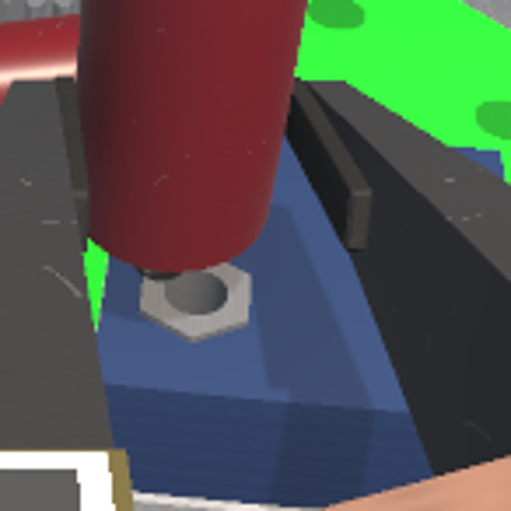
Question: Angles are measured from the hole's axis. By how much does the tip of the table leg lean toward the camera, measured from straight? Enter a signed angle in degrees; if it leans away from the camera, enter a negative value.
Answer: -5.5°
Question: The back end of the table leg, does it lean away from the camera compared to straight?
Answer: No
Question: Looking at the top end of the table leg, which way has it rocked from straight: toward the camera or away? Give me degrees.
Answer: Toward the camera, 5.5°
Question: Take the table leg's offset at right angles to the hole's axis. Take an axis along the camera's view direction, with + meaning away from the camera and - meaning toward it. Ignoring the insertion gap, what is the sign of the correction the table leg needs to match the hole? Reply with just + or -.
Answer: -
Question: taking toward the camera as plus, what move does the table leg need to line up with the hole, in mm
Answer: +1 mm
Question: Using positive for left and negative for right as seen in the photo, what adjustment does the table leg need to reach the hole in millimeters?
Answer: -6 mm
